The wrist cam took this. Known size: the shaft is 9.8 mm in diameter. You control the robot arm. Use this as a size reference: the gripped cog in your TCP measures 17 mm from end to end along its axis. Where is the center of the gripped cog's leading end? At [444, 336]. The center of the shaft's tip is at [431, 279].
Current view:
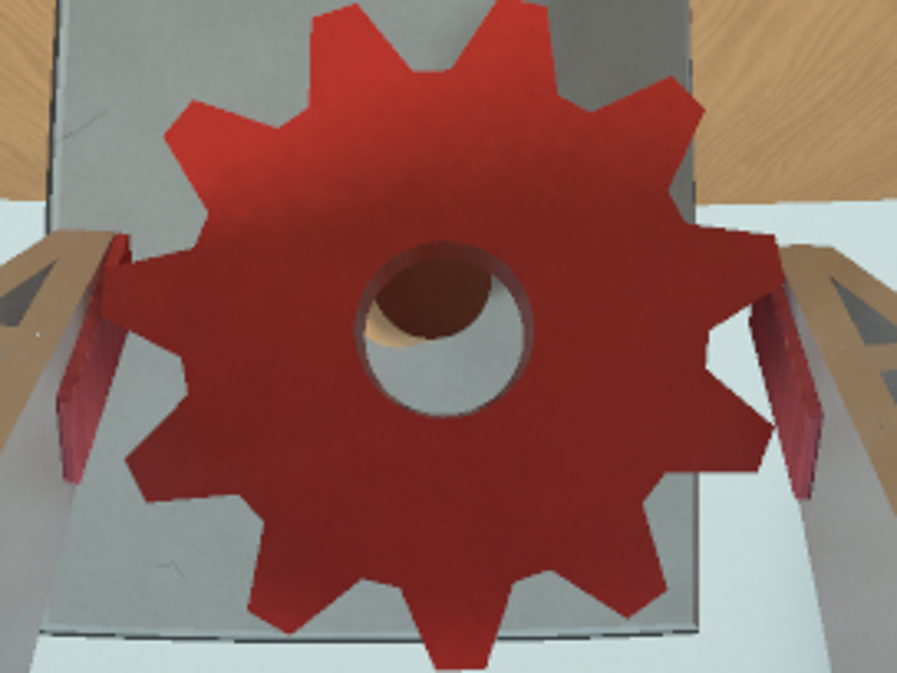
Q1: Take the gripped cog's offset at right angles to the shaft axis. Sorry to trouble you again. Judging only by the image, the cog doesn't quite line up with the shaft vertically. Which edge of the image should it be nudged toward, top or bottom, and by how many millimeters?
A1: Top, 4.8 mm
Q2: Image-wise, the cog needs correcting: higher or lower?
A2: Higher
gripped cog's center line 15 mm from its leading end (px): [444, 330]
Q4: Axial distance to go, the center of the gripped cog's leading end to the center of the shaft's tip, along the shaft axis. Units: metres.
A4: Can't tell exactly from nearly end-on: about 0.0000 to 0.0150 m. A side view would settle it.
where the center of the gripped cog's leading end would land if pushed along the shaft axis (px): [434, 338]
